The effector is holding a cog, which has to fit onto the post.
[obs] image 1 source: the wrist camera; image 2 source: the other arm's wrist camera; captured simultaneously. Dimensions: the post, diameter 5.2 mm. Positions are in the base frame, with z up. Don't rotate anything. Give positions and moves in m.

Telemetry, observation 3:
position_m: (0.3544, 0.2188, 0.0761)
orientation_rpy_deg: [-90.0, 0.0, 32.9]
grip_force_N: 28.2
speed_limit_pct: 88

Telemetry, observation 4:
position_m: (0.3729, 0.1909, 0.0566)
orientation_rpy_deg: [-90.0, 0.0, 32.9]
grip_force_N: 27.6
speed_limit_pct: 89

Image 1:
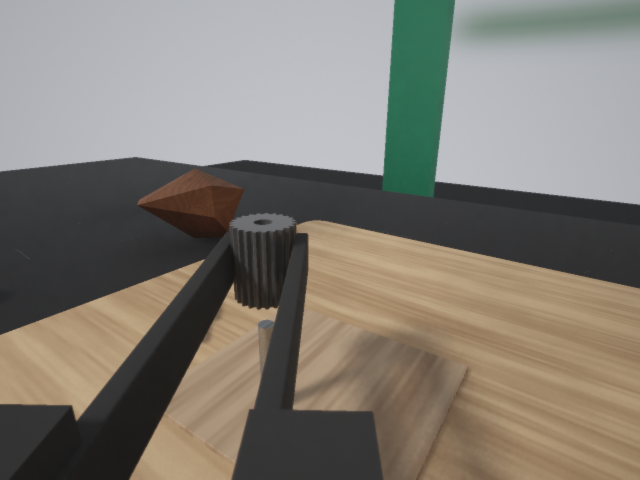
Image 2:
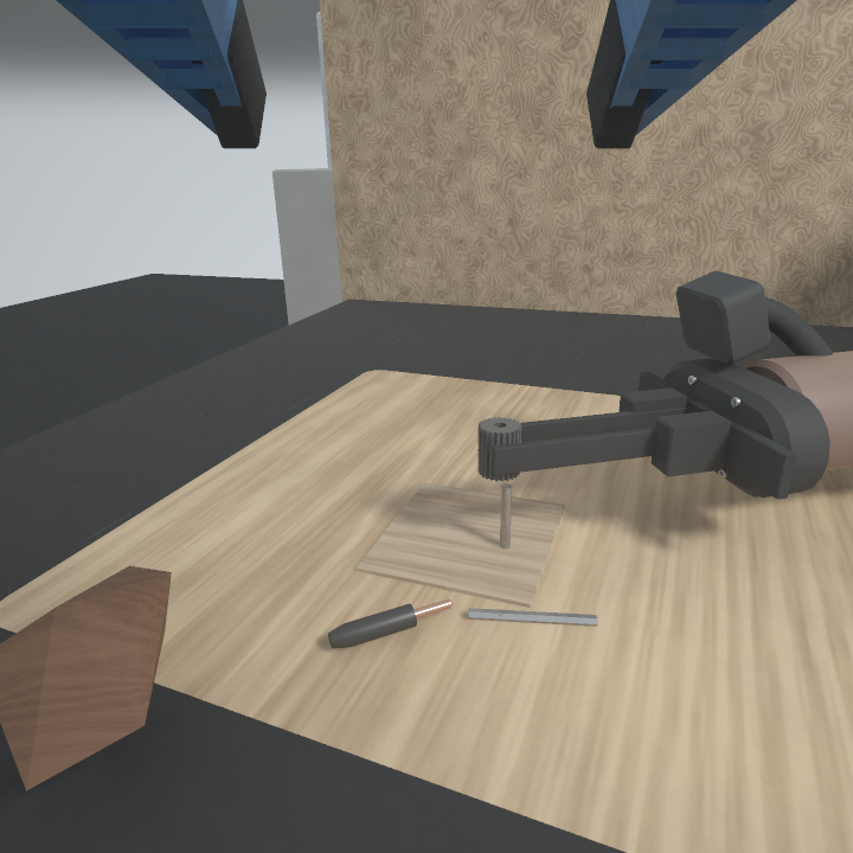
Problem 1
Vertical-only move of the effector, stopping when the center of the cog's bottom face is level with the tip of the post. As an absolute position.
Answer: (0.3729, 0.1909, 0.0482)

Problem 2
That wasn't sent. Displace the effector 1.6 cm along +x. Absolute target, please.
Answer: (0.3889, 0.1909, 0.0566)
